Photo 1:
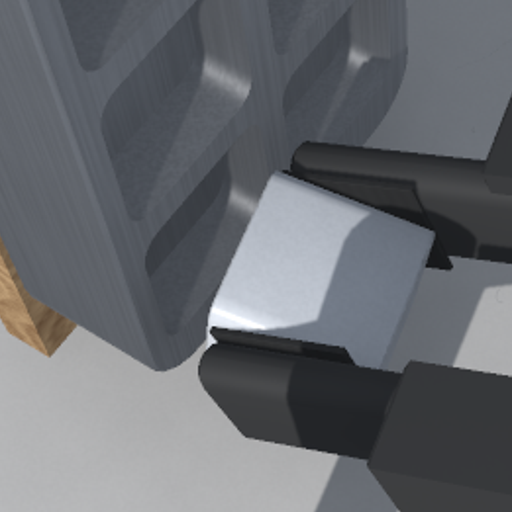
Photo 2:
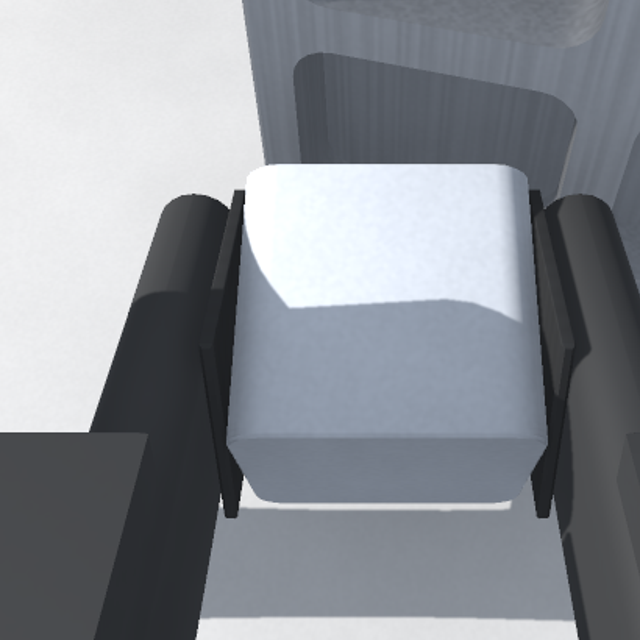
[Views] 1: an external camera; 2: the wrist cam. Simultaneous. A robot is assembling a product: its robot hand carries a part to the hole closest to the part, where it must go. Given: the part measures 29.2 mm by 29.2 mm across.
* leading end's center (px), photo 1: (239, 275)
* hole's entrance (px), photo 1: (213, 232)
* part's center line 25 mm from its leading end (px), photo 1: (381, 330)
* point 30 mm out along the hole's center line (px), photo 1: (364, 320)
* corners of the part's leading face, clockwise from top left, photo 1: (276, 161), (267, 243), (203, 384), (207, 313)
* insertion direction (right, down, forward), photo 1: [-0.85, -0.49, 0.18]
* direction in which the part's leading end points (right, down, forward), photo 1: [-0.93, -0.36, -0.06]
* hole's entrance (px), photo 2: (427, 168)
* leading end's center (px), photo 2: (387, 228)
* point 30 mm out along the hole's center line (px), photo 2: (359, 399)
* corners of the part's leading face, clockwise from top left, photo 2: (241, 162), (532, 162), (501, 280), (272, 280)
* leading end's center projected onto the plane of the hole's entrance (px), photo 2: (401, 181)
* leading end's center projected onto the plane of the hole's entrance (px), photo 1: (204, 255)

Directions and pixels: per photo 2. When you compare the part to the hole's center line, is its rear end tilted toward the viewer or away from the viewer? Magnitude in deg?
away, 7°

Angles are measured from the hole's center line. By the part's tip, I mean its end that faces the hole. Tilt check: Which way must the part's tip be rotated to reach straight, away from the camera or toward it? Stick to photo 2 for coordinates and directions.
The tip must be rotated 7° away from the camera.

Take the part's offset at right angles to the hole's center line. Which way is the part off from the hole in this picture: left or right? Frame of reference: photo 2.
left

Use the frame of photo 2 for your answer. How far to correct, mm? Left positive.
-2.4 mm

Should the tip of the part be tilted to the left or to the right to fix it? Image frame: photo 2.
The tip should be tilted to the right.

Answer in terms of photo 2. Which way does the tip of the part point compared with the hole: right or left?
Left

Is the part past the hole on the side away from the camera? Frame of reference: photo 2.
Yes

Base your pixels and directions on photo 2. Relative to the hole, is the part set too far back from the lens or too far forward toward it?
Too far back from the lens, 3.8 mm.

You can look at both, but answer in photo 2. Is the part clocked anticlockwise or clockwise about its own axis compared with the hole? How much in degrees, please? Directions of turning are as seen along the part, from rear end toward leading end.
0°

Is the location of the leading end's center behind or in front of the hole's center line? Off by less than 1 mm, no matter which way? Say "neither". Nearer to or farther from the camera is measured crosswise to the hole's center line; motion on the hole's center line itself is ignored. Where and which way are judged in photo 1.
behind

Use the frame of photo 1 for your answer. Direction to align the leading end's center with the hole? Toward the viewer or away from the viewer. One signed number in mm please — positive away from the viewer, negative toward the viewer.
-2.0
